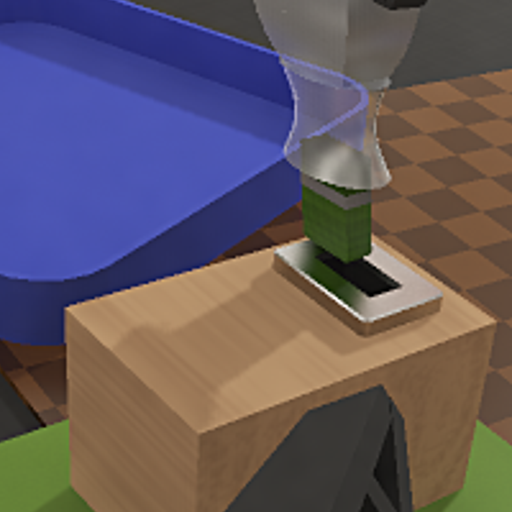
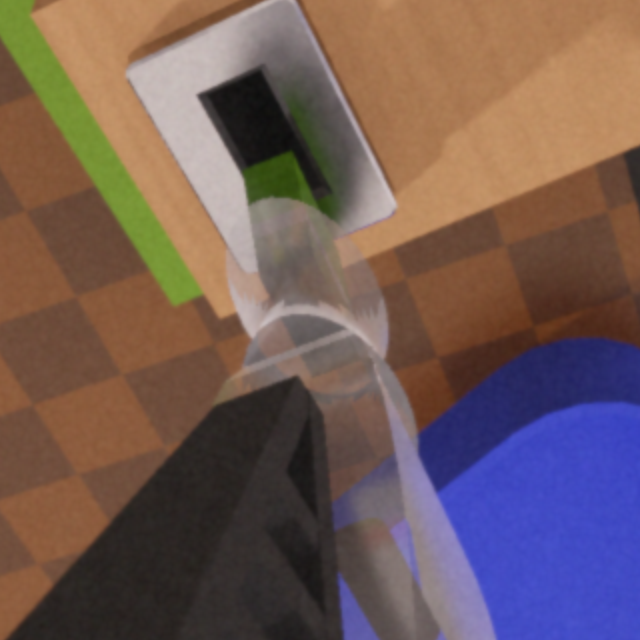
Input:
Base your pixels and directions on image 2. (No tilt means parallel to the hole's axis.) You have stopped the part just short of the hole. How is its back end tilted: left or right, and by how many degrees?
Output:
Right, 6°
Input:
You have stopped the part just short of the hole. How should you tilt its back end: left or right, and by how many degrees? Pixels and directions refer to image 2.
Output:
Left, 6°
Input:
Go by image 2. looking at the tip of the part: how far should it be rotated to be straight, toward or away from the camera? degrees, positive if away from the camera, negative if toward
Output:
+5°
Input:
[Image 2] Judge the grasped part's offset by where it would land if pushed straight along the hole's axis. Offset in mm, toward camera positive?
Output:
-7 mm
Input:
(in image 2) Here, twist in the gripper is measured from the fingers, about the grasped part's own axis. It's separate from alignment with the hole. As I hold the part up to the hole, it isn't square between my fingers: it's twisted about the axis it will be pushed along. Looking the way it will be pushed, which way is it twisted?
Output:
Clockwise
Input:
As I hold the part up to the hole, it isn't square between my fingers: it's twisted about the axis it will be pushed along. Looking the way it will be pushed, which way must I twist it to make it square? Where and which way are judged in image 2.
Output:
Counterclockwise
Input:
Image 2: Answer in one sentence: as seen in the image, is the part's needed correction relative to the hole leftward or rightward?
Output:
Its needed correction is leftward.
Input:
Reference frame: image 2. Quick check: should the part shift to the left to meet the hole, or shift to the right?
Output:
It should shift to the left.
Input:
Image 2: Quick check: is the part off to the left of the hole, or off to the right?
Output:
It's off to the right.
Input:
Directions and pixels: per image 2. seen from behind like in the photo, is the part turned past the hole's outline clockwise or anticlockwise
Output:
clockwise
